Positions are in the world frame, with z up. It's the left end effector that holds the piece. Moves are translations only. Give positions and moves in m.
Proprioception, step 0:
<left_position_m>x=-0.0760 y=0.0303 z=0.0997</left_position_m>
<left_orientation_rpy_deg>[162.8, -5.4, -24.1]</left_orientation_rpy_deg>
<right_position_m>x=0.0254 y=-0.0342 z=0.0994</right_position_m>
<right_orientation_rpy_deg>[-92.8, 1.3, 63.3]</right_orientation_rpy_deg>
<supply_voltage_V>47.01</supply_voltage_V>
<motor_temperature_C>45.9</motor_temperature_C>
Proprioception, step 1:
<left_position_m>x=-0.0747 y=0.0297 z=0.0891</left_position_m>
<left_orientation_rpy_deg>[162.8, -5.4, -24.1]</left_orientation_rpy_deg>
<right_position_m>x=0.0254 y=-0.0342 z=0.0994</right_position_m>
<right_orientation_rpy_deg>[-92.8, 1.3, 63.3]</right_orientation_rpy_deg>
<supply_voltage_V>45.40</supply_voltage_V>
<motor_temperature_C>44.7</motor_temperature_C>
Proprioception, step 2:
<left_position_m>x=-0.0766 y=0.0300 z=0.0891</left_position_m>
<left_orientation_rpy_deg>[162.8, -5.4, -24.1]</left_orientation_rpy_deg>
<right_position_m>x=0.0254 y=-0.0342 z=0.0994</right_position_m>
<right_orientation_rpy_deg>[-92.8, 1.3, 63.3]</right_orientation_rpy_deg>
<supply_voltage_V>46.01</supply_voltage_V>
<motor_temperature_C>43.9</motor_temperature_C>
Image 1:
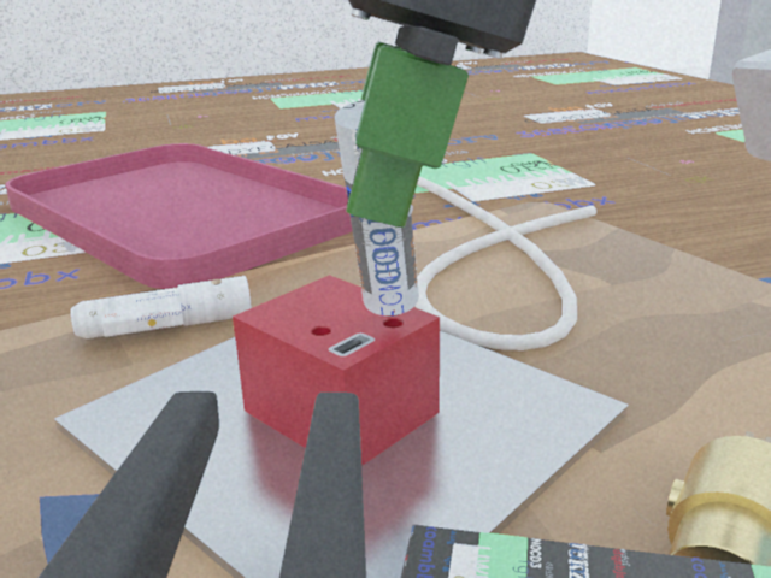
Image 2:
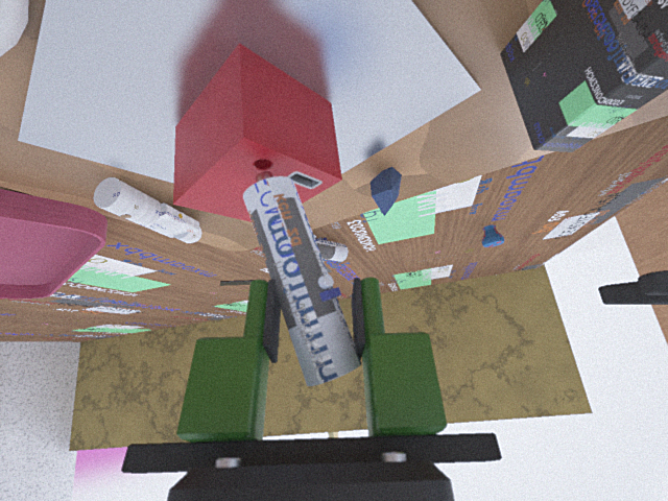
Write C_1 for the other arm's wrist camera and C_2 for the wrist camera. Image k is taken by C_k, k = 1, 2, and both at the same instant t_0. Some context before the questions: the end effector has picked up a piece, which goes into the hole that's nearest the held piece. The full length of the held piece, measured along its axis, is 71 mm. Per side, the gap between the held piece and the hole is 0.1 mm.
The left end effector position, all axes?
x=-0.0766 y=0.0300 z=0.0891
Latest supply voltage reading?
46.01 V
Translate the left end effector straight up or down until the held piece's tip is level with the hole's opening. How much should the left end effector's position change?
x=0.0000 y=0.0000 z=-0.0044
